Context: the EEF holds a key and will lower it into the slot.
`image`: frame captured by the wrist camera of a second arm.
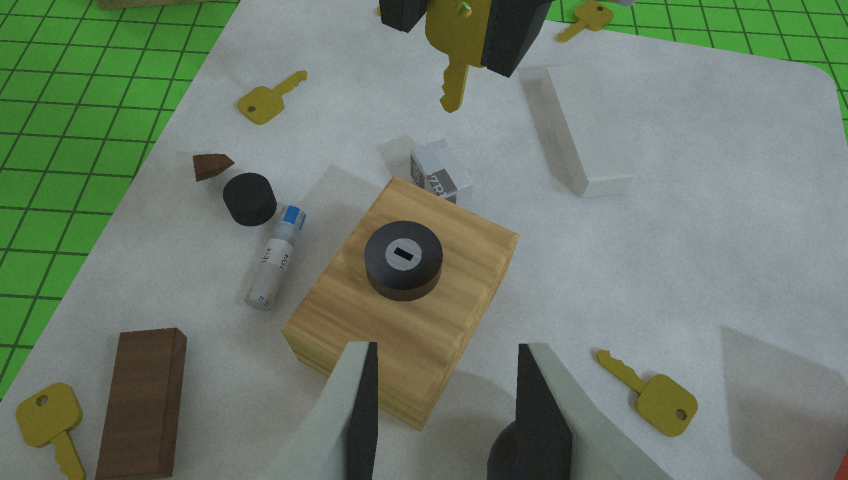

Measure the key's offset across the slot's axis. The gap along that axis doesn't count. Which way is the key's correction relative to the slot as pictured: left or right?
Left
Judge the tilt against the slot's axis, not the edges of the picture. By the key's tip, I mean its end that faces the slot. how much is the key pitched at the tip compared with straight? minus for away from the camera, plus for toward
-2°
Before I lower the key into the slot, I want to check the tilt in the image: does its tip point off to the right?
No
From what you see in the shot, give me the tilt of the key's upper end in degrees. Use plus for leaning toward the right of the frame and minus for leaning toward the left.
3°
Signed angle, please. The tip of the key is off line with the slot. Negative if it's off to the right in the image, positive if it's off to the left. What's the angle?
3°
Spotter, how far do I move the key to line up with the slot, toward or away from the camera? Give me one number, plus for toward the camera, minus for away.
+24.0 mm
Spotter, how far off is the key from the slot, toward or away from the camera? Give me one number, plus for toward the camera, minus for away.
-24.0 mm
